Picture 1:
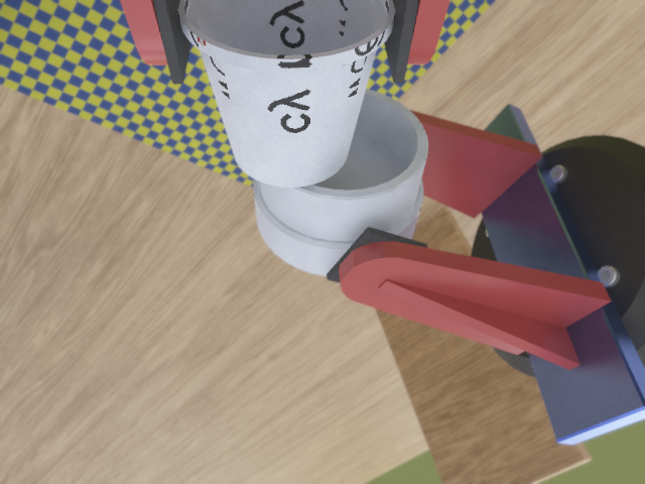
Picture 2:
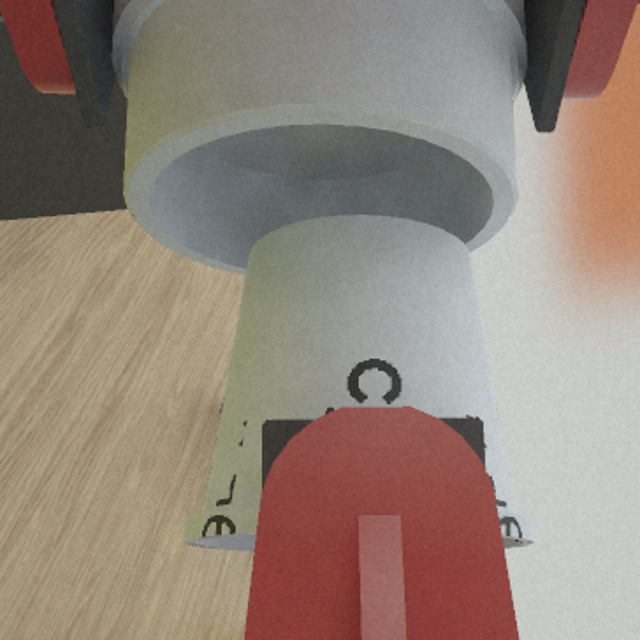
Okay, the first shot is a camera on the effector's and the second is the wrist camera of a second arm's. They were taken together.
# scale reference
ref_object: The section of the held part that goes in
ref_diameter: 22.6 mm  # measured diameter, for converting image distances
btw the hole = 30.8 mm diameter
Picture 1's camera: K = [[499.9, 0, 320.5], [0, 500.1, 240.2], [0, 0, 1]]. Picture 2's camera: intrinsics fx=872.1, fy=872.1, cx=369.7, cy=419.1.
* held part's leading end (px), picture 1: (291, 146)
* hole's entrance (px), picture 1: (342, 135)
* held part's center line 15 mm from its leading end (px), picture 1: (289, 79)
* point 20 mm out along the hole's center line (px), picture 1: (349, 43)
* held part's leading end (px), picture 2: (360, 262)
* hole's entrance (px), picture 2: (323, 215)
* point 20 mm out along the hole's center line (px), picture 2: (324, 431)
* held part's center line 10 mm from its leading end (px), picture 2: (359, 356)
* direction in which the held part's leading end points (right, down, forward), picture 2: [0.00, -0.98, 0.21]
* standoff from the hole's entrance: 0 mm
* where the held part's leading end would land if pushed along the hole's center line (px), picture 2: (360, 259)
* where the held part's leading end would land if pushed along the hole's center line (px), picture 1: (291, 148)
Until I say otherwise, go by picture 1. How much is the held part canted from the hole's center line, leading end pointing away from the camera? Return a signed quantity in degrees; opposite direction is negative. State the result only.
-1
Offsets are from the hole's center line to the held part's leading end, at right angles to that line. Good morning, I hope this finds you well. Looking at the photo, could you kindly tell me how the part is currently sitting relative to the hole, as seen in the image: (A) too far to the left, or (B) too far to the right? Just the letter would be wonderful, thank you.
A
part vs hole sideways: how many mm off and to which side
10 mm, left
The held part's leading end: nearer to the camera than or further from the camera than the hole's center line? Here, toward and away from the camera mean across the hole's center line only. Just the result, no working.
nearer
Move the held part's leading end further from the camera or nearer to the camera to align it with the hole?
further
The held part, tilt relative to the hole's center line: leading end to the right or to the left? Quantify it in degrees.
0 degrees
